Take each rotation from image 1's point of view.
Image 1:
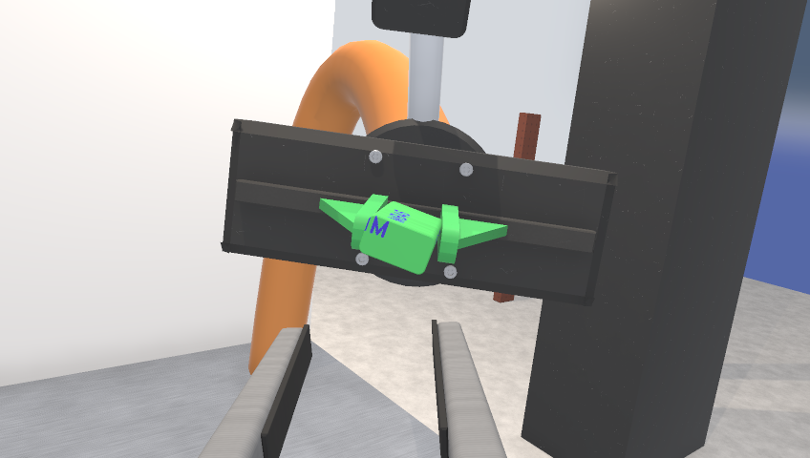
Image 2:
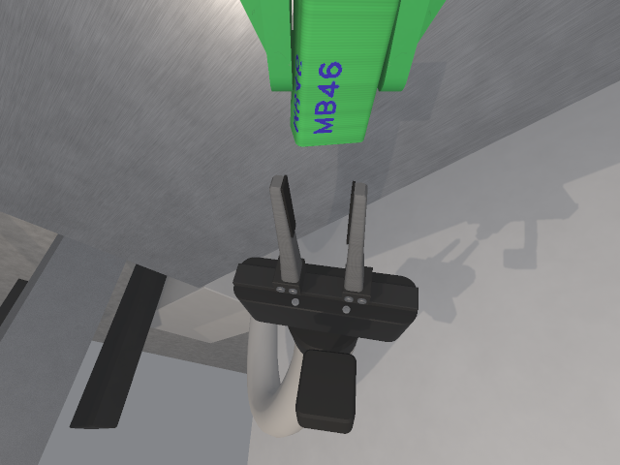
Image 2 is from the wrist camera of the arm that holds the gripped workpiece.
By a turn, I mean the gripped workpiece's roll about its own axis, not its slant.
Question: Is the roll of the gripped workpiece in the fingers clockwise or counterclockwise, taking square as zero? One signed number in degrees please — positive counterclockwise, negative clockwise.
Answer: -12
